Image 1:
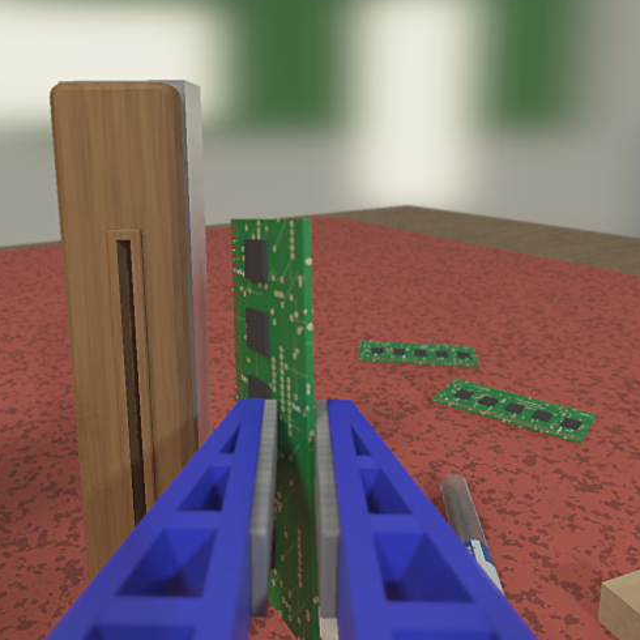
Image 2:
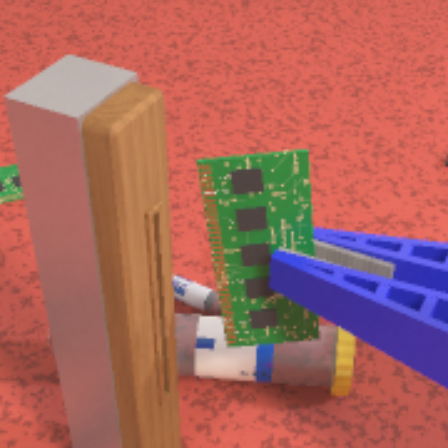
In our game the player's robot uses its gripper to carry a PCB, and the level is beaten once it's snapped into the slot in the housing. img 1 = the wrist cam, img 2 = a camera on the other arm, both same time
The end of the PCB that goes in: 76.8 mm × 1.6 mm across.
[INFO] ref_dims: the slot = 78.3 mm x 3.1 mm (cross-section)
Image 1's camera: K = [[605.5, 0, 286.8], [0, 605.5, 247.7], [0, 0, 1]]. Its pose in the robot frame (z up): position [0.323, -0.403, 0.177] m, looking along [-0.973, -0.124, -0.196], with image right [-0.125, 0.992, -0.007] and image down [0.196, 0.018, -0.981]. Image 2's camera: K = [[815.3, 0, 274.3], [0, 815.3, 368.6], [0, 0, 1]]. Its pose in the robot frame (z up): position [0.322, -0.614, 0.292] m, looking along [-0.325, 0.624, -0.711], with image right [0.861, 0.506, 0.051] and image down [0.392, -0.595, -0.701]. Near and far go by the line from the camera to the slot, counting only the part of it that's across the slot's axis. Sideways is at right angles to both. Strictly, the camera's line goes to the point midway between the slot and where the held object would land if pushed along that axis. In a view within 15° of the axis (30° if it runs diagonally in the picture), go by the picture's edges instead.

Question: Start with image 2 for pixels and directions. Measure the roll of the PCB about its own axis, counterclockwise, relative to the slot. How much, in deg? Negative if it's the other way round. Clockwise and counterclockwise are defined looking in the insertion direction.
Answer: -1

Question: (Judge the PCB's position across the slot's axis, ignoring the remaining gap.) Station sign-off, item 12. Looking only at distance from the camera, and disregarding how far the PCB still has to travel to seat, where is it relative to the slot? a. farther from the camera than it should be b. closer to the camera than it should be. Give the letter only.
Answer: a

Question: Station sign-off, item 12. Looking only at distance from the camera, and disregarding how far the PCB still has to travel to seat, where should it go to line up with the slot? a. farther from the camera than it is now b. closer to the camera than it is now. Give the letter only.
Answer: b

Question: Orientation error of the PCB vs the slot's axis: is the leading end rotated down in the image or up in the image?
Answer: Down

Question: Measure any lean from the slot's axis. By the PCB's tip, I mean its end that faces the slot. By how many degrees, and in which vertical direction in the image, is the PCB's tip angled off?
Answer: 24° down

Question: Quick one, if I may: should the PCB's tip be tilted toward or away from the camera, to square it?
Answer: Away

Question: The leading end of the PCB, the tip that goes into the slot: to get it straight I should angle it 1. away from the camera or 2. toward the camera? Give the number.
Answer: 1

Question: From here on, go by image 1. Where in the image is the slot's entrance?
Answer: (133, 404)

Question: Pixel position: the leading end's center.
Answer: (238, 392)

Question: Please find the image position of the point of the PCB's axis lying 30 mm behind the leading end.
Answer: (299, 435)

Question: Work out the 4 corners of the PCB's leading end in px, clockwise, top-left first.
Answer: (230, 226), (237, 226), (246, 551), (240, 553)

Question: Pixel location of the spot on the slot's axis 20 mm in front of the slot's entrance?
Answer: (106, 449)

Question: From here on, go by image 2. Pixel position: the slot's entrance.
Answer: (162, 313)

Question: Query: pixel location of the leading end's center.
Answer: (213, 262)

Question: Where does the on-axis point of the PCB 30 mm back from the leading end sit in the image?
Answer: (301, 254)

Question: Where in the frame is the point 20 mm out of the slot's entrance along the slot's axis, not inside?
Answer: (216, 333)

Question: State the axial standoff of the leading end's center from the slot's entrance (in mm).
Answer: 6 mm

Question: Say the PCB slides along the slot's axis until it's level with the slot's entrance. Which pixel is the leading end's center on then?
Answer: (198, 257)

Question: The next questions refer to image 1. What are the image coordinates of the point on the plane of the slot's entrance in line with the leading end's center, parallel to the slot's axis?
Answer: (241, 381)

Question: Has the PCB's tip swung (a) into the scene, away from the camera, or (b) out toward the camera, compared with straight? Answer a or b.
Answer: a

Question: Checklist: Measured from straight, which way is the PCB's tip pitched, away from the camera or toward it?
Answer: The tip is pitched 19° away from the camera.

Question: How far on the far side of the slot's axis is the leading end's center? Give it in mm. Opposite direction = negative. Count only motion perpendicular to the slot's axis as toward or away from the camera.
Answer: -15

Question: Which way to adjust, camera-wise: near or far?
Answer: Far.
